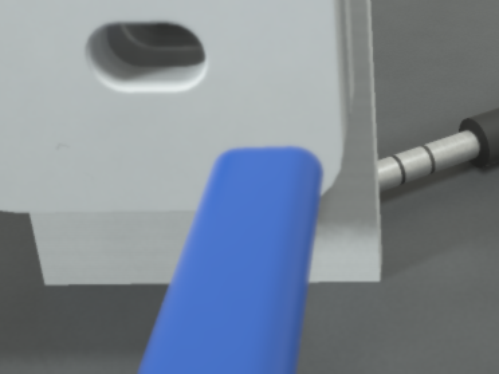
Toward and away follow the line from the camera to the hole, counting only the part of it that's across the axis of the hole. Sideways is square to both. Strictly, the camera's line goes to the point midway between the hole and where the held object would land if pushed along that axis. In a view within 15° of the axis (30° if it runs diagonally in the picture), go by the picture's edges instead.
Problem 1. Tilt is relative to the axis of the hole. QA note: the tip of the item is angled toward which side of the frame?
Left

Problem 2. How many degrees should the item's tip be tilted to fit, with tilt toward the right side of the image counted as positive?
2°

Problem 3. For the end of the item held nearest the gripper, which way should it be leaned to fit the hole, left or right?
left

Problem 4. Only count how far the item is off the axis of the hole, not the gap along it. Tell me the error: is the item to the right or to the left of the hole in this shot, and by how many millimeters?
To the right, 20.3 millimeters

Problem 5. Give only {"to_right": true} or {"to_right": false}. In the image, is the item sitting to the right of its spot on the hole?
{"to_right": true}
